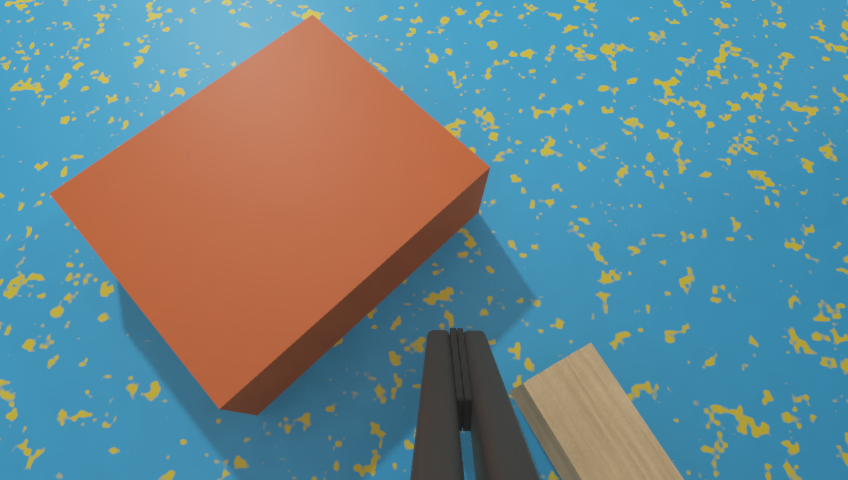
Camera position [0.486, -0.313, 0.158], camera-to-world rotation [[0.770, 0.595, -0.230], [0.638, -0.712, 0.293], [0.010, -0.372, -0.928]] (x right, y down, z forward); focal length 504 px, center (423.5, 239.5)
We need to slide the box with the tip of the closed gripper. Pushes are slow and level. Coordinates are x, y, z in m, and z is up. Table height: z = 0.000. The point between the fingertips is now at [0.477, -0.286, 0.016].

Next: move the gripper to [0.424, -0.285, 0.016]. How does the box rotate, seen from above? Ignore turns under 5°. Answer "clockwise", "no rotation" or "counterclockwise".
no rotation

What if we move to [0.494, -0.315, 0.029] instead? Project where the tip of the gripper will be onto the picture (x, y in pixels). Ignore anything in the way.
[441, 470]

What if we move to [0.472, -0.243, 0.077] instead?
[592, 98]

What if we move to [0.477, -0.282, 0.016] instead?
[463, 328]

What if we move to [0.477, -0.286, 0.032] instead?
[460, 329]
